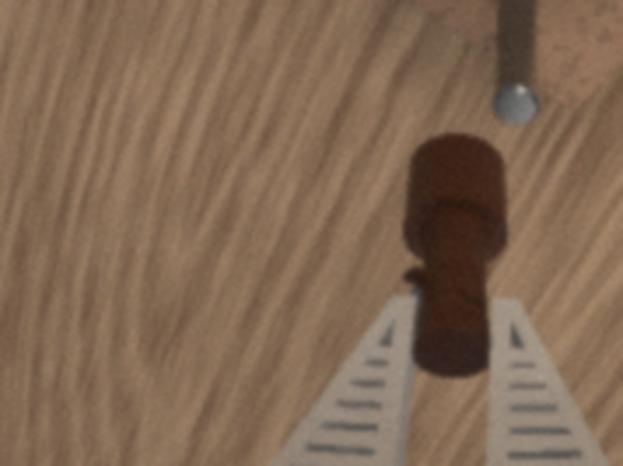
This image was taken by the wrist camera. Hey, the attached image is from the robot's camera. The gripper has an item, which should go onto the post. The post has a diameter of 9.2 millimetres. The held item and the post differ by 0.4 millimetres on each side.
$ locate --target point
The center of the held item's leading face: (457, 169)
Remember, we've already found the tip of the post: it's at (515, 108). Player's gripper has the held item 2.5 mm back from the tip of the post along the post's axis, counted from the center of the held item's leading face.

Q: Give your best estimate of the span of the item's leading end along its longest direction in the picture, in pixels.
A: 97 px

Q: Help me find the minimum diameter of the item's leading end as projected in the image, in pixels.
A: 72 px

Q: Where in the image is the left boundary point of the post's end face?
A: (495, 106)

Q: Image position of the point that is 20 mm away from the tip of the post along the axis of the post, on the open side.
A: (513, 171)

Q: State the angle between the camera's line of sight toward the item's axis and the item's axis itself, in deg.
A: 42°

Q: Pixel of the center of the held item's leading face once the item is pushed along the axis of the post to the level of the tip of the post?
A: (458, 162)

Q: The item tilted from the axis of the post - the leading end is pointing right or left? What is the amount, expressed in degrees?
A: left, 3°

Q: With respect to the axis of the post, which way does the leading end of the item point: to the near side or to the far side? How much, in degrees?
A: near side, 4°

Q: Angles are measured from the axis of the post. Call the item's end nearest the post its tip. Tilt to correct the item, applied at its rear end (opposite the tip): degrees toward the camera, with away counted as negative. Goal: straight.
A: 4°

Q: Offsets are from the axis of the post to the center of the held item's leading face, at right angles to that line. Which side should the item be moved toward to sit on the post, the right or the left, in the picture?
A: right

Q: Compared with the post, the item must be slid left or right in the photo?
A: Right

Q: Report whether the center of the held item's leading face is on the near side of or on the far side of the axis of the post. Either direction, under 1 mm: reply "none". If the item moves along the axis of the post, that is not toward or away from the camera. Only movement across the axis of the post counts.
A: far side
